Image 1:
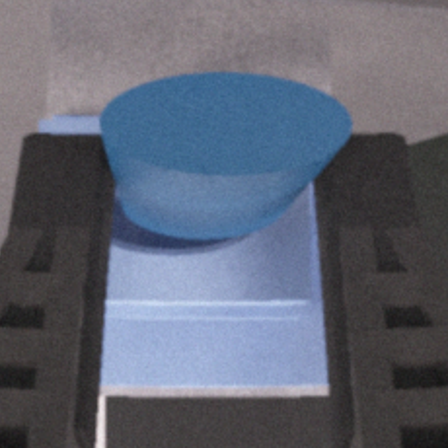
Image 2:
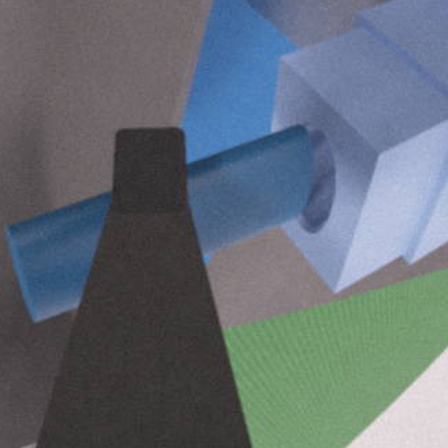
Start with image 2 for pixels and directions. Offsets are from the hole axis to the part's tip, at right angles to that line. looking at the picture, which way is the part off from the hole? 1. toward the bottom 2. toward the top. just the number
2
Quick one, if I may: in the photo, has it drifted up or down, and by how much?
Up, 2.5 mm
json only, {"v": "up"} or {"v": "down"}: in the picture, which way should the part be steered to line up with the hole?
{"v": "down"}
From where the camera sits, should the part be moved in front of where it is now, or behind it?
behind
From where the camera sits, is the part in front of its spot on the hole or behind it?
in front
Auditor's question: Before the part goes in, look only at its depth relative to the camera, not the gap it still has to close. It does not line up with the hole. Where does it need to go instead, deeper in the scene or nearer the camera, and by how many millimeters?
Deeper in the scene, 3.7 mm
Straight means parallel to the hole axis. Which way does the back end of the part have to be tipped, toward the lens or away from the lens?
Away from the lens
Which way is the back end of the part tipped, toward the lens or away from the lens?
Toward the lens
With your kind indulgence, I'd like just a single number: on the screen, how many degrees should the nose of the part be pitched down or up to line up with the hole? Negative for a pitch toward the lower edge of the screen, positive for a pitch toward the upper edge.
+3°
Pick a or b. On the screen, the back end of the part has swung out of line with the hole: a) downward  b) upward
b
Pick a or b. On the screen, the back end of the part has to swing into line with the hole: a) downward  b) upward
a
